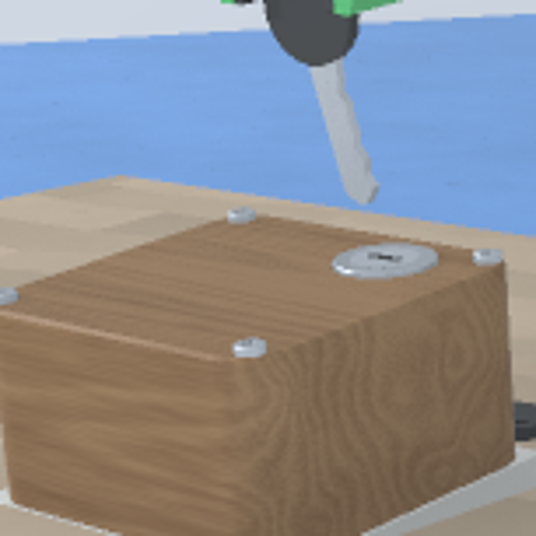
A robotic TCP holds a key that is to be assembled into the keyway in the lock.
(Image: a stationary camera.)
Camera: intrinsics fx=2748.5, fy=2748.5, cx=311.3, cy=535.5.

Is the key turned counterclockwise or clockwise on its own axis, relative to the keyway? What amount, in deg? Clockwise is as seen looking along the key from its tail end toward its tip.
Unclear from this view: somewhere between 8° clockwise and 33° counterclockwise. A closer look or another angle would help.

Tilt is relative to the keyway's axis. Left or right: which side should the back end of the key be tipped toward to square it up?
Right

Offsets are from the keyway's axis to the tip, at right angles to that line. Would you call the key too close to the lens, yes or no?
No
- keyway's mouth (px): (384, 257)
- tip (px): (367, 202)
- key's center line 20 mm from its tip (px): (339, 107)
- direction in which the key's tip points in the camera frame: [0.28, 0.92, 0.27]
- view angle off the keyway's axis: 74°
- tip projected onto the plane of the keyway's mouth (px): (370, 247)
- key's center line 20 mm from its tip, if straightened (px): (360, 105)
